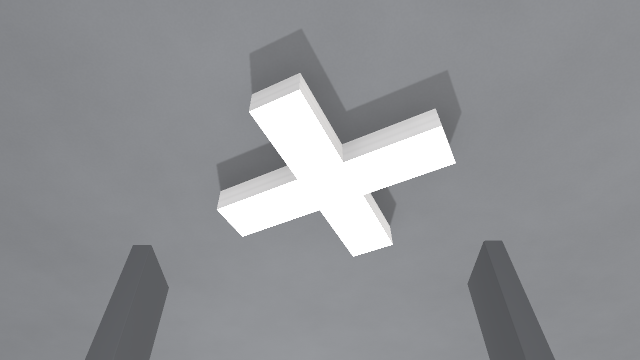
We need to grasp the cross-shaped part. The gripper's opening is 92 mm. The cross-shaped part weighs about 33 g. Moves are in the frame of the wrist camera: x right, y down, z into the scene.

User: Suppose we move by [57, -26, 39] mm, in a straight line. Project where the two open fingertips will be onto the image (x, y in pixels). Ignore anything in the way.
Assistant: [347, 180] and [590, 177]

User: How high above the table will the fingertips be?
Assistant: 18 mm

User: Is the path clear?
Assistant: Yes.
